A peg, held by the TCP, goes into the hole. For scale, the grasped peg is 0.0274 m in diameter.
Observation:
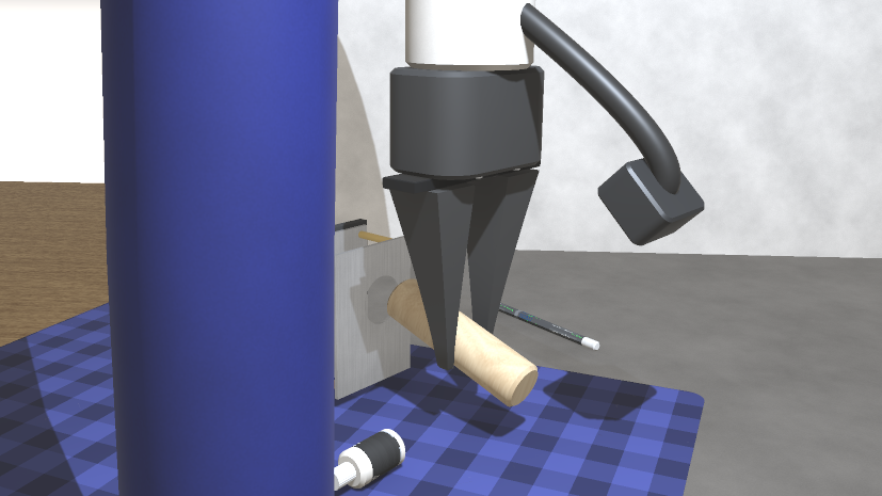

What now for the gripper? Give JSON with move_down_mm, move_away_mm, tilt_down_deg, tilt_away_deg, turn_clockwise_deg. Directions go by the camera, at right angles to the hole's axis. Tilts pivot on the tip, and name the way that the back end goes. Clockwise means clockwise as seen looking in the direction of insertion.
{"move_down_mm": 5.5, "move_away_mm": 2.5, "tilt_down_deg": -17, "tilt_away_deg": -9, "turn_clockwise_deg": 0}
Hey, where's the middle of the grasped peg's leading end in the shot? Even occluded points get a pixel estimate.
(400, 296)
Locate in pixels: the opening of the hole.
(382, 299)
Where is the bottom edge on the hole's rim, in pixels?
(375, 323)
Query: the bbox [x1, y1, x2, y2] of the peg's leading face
[387, 279, 414, 312]
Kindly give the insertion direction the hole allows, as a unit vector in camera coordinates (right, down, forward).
[-0.75, -0.16, 0.65]
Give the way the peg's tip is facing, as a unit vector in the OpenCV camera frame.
[-0.71, -0.46, 0.52]
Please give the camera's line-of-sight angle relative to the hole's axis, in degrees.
48°
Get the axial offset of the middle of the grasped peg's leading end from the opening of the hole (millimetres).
16 mm
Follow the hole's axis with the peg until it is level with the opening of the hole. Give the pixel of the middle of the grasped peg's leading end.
(382, 290)
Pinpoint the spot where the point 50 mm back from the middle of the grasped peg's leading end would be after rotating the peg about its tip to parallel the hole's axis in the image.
(463, 315)
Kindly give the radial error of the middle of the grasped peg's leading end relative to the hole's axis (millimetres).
6 mm
